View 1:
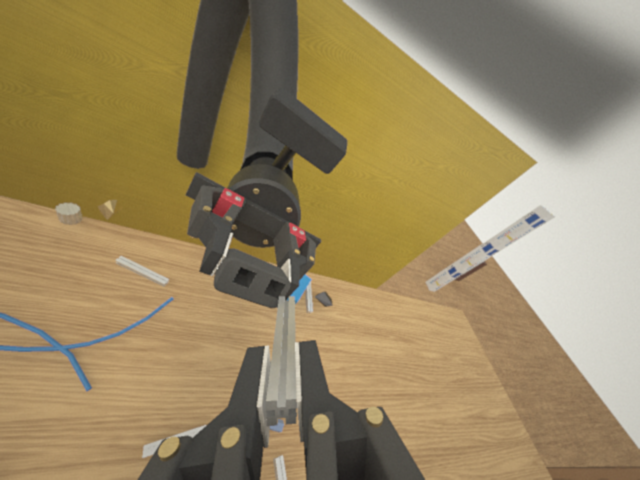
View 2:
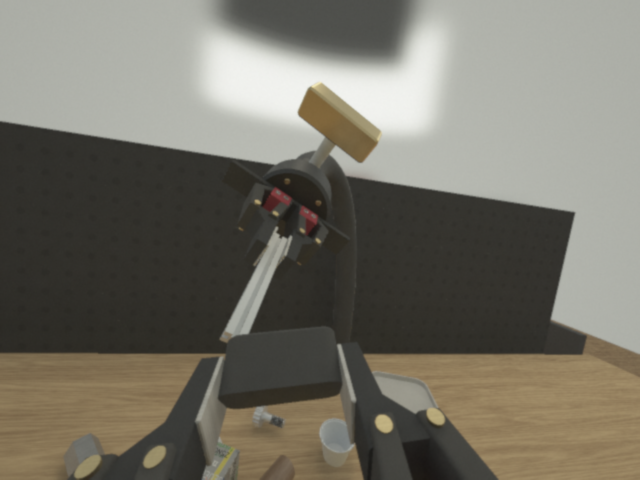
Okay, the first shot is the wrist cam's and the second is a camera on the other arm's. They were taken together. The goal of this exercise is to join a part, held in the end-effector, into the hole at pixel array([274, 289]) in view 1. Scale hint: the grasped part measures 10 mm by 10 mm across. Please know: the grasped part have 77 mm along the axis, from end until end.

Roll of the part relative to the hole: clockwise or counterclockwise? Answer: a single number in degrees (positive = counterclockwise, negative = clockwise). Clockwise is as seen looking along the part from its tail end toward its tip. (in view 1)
28

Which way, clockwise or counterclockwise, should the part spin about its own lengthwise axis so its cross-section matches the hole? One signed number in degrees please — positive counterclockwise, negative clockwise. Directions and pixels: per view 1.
-28

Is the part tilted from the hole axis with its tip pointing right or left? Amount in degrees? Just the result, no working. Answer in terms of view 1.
right, 13 deg

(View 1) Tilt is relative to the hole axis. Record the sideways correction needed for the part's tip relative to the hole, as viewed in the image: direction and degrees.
Left, 13°

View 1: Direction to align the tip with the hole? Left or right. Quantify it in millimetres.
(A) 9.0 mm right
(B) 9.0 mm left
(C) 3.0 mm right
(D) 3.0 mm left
D

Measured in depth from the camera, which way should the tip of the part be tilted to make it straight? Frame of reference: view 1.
Toward the camera

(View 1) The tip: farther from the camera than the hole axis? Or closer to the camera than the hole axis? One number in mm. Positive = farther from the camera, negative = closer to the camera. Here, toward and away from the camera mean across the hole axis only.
11.3

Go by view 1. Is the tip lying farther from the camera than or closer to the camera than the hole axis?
farther

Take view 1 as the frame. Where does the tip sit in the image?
[286, 303]

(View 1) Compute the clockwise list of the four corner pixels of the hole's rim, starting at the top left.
[271, 279], [285, 284], [278, 298], [263, 293]

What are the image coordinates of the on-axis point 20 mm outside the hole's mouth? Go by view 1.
[281, 304]

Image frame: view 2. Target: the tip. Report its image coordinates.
[232, 339]

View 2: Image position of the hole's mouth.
[253, 341]

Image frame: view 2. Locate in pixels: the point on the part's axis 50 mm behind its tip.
[266, 265]

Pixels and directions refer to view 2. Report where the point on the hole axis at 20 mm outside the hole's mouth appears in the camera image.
[257, 302]

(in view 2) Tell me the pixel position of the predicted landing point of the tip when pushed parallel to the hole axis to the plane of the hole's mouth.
[231, 348]

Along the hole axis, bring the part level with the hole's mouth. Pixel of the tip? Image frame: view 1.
[285, 300]
